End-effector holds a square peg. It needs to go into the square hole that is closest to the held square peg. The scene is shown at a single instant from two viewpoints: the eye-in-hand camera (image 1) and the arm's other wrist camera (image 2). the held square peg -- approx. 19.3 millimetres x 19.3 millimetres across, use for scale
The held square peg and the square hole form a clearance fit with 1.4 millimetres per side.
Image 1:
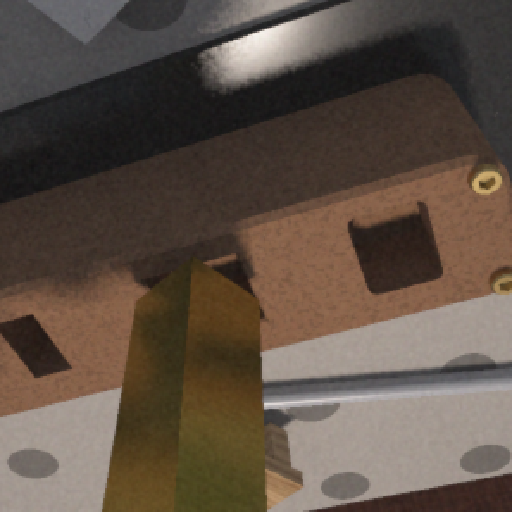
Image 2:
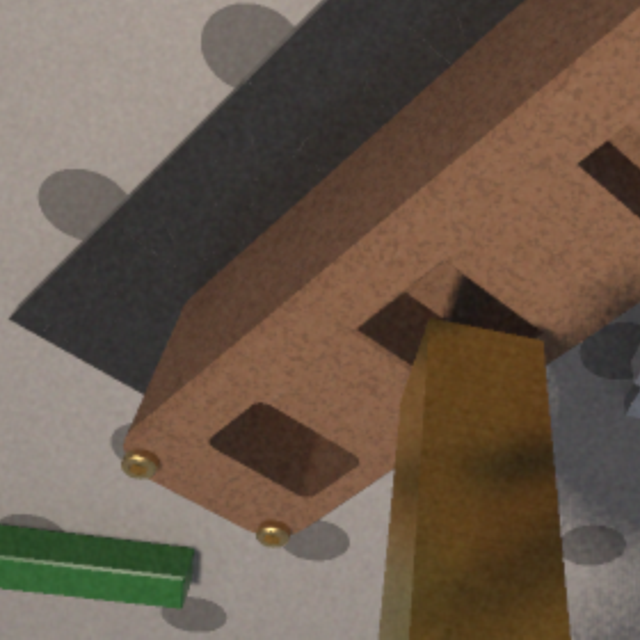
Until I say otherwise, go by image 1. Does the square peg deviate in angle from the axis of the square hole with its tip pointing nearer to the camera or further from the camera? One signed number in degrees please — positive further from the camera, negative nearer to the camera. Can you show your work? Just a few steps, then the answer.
Tip at (197, 300)
30 mm back along its center line: (189, 430)
If it were straight, that would be at (197, 428)
The difference has a component of 1.9 px further from the camera
At about 3.32 px/mm, that's 1.9 / 3.32 = 0.6 mm
Its tail end leans asin(0.6 / 30) = 1° that way, so its tip points nearer to the camera
Answer: -1
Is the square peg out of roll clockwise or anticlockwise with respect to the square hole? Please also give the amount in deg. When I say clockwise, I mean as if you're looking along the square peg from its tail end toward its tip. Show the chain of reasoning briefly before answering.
Across its tip, its midline runs from (163, 278) to (229, 320)
Matched to the square hole, that would run from (181, 270) to (212, 328)
So it's rolled about 28° anticlockwise
Answer: Anticlockwise, 28°
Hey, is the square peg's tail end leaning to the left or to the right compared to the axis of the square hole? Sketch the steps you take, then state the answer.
Tip at (197, 300)
30 mm back along its center line: (189, 430)
If it were straight, that would be at (197, 428)
The difference has a component of 8.6 px to the left
At about 5.5 px/mm, that's 8.6 / 5.5 = 1.6 mm
Its tail end leans asin(1.6 / 30) = 3° that way, so its tip points to the right
Answer: Left
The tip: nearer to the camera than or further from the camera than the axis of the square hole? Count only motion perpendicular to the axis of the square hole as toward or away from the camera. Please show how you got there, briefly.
Image 1: tip at (197, 300), square hole at (206, 301)
Image 2: tip at (470, 371), square hole at (447, 332)
Let g be the gap along the axis, d the offset away from image 1's camera, and s the offset to the right in image 1
s ≈ -2.0 mm
In image 1 it looks -0.2 mm out along the axis: 0.74 g + 0.67 d + 0.01 s = -0.2
In image 2 it looks 6.0 mm out along the axis: 0.72 g - 0.6 d + 0.35 s = 6.0
Solving: g = 4.7 mm, d = -5.5 mm
Answer: Nearer
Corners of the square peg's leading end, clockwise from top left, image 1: (136, 300), (193, 255), (259, 299), (201, 341)
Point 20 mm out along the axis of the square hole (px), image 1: (207, 376)
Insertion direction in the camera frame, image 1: [-0.01, -0.51, 0.86]
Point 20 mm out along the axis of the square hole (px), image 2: (438, 432)
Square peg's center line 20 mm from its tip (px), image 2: (470, 473)
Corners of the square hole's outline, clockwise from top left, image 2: (355, 332), (444, 263), (538, 332), (450, 394)
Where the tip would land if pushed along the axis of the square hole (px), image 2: (471, 349)
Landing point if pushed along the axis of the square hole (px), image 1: (197, 284)
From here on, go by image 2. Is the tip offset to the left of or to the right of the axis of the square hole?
Right
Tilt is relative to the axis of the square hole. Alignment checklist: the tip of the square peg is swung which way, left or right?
left
